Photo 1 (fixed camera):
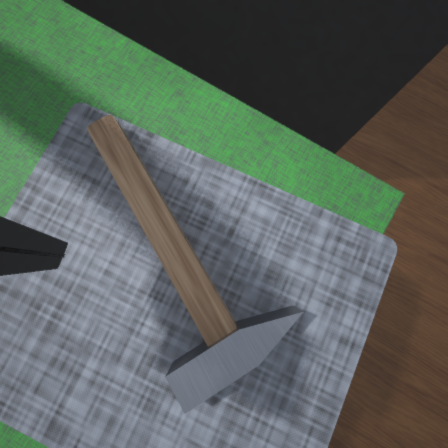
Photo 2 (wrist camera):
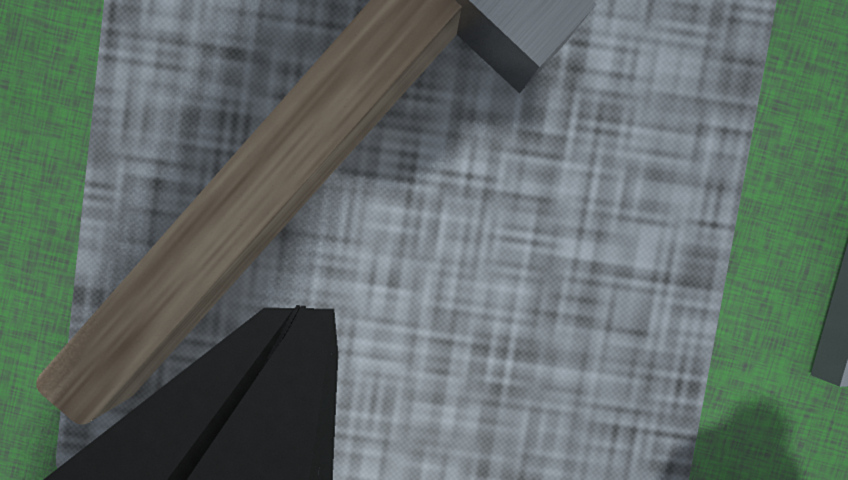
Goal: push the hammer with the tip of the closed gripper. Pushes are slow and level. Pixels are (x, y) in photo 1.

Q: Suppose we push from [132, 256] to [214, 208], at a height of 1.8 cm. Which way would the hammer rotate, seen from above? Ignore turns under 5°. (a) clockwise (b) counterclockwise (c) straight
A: a
